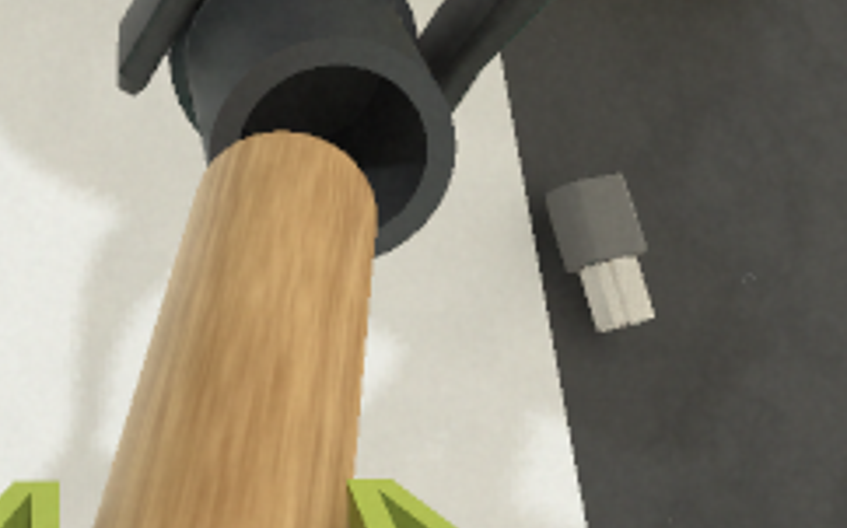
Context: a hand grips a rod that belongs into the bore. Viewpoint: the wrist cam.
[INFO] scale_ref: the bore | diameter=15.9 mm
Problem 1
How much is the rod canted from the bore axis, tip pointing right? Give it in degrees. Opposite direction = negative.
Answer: 11

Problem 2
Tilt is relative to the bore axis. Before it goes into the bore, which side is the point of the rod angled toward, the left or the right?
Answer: It's angled toward the right.

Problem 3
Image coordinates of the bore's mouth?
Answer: (332, 155)

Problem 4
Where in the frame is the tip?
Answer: (285, 212)

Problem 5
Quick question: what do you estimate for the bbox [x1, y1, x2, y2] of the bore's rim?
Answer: [237, 65, 427, 242]

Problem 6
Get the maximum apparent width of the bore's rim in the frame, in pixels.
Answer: 192

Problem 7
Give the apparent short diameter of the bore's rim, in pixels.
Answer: 174

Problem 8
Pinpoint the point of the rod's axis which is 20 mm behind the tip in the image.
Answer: (263, 324)

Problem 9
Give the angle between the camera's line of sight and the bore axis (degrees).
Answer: 23

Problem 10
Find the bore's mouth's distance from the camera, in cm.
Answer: 16.5 cm

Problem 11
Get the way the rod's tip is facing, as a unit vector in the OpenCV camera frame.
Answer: [0.17, -0.37, 0.91]

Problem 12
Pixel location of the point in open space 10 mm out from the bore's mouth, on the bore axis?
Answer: (350, 202)

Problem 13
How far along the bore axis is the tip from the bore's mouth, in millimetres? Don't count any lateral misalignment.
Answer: 9 mm

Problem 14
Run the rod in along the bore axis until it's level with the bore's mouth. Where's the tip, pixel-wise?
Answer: (272, 171)
